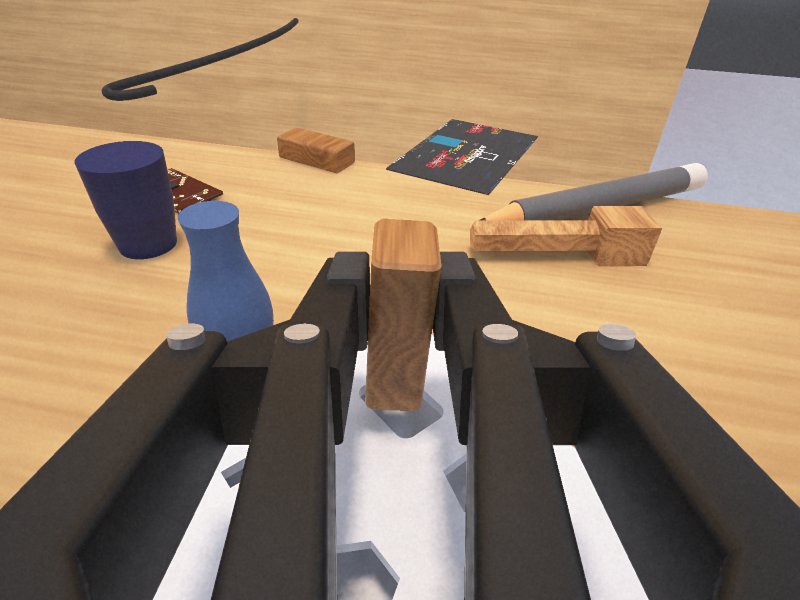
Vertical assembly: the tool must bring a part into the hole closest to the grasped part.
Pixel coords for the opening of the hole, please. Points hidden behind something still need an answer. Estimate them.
(400, 401)

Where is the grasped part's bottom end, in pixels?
(393, 383)

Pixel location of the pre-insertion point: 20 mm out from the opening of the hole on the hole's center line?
(403, 336)

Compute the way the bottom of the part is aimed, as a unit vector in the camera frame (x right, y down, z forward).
[-0.07, 0.80, 0.60]

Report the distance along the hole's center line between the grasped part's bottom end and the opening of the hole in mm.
6.1 mm

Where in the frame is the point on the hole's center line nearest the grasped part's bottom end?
(401, 383)

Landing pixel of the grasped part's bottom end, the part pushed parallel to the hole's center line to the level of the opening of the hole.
(392, 401)

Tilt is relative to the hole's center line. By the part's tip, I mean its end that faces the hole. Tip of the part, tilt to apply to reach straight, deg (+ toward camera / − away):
-2°

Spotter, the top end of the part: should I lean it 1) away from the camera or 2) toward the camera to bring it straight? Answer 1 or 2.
2

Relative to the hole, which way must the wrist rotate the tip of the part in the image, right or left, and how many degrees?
Right, 2 degrees

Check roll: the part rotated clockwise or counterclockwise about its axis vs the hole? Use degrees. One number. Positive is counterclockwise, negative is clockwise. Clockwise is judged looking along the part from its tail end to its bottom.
-39

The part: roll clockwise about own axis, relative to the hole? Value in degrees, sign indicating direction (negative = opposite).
39
